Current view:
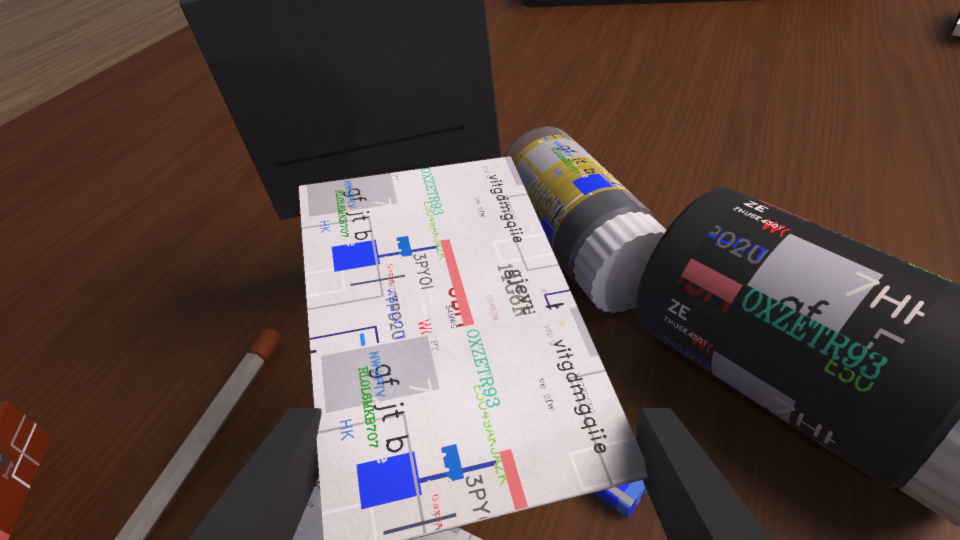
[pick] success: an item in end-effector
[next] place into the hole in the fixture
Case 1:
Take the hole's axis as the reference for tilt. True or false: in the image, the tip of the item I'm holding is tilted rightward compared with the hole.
False
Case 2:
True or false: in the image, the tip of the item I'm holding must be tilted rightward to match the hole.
True
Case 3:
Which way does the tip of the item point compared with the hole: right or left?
Left
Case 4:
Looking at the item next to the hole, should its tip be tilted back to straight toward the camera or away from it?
Its tip should be tilted back away from the camera.
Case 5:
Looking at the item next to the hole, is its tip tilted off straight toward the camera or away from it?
Its tip is tilted off toward the camera.
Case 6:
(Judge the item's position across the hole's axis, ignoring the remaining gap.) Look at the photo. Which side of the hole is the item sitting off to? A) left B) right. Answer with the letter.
B
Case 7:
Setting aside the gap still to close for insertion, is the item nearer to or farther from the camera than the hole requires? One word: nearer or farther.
nearer
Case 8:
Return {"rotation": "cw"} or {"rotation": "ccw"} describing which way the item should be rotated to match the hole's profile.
{"rotation": "ccw"}
